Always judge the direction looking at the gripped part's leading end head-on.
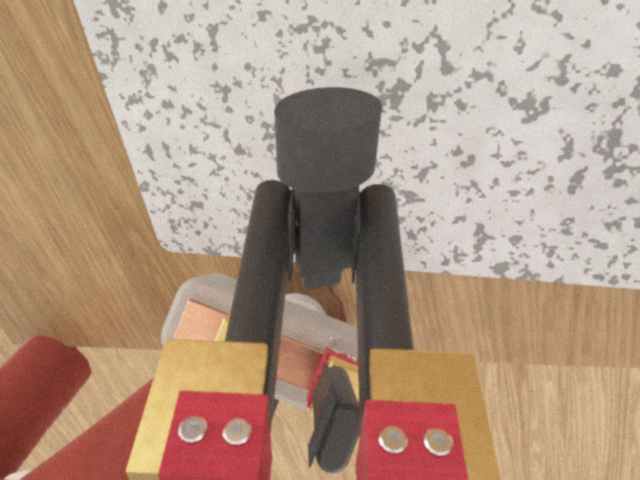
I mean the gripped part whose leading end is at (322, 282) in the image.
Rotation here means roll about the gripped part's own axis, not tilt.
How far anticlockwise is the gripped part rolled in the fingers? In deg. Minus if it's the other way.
-17

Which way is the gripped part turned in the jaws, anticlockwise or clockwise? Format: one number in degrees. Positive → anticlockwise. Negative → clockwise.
-17
